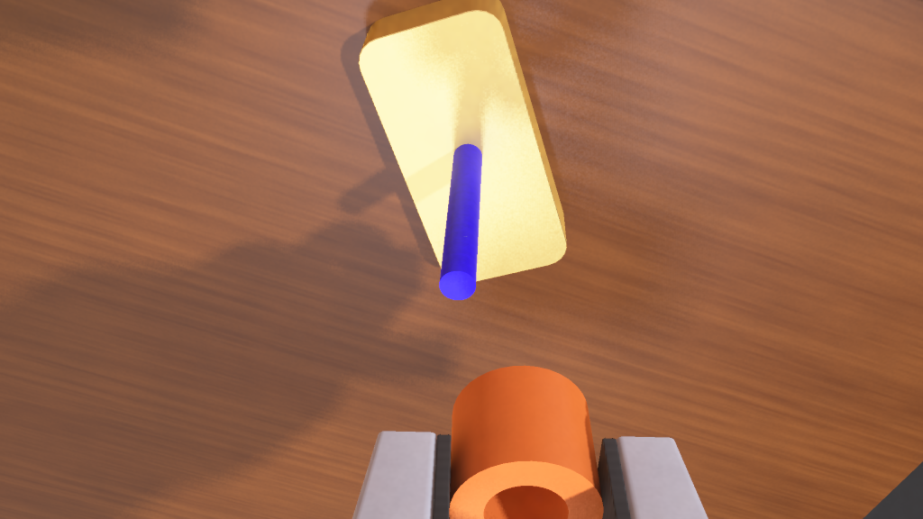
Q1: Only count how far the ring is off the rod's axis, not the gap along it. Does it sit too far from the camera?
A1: Yes.
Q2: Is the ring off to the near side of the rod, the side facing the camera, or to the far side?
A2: far
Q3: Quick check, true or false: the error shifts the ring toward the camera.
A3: False
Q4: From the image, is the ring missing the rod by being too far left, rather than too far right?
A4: No
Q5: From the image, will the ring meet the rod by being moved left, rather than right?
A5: Yes
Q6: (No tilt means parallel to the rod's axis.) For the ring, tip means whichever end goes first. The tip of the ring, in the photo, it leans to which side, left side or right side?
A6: left
